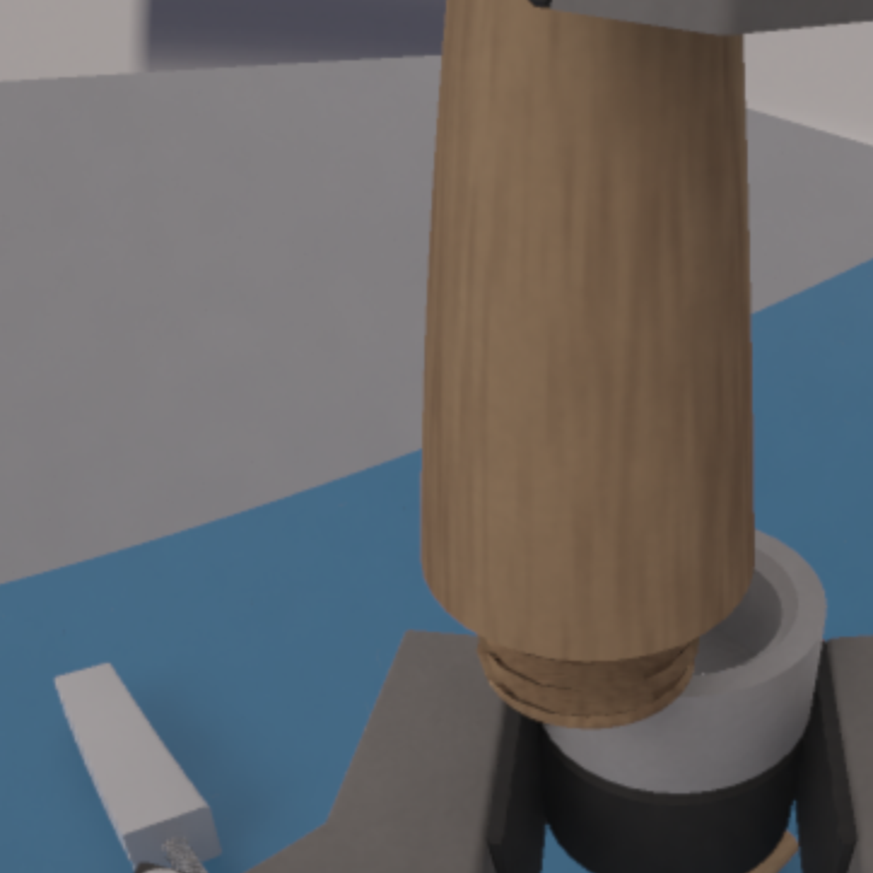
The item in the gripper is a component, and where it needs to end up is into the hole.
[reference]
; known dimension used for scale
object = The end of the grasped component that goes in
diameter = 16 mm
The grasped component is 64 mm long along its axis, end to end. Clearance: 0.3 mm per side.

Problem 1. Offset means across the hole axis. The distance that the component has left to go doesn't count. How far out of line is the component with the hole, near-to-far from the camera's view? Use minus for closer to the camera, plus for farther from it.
-8 mm
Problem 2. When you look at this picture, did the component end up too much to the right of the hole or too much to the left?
left
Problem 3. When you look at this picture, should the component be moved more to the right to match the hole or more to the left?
right
